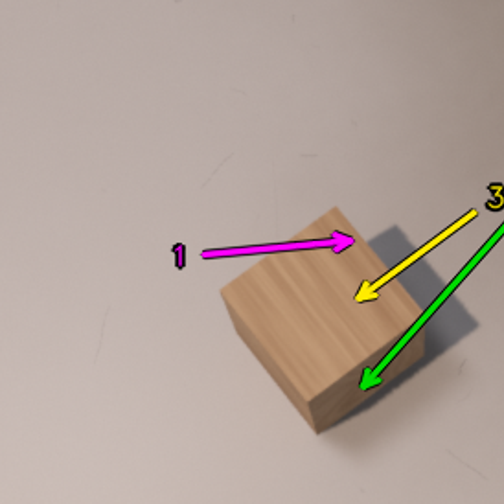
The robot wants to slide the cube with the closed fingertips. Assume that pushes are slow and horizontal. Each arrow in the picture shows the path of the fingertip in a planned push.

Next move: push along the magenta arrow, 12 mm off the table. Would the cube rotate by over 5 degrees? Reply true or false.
true
